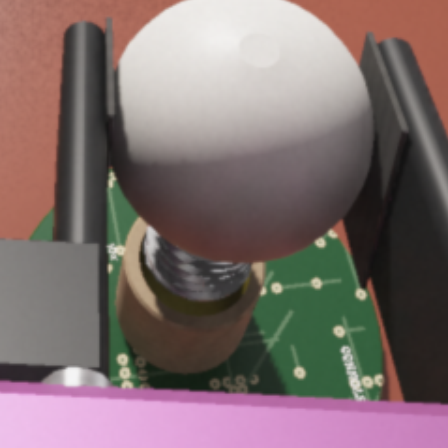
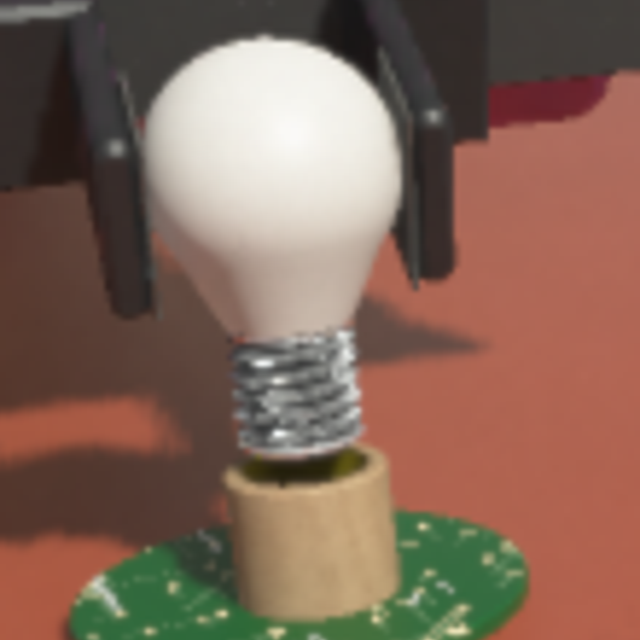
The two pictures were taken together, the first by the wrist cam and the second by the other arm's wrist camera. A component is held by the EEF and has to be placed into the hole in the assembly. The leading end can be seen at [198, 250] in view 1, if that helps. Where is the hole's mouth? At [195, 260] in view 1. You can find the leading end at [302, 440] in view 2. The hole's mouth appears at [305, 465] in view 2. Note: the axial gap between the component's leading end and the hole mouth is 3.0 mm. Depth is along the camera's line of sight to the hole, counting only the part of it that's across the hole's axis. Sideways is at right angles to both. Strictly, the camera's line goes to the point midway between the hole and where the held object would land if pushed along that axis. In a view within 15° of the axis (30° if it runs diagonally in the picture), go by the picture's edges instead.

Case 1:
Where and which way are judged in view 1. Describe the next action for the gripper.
It's lined up and straight, so push it straight in.

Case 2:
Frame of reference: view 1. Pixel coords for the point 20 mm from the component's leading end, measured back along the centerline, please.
[221, 173]

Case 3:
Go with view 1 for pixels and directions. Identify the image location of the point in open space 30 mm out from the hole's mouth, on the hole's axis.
[231, 142]

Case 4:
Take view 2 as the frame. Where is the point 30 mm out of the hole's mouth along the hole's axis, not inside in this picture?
[275, 204]

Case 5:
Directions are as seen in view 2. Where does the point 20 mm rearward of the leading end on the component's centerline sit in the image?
[282, 267]

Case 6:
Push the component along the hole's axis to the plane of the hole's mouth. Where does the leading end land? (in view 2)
[305, 465]

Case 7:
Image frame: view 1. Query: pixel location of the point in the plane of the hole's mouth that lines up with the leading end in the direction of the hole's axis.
[194, 260]
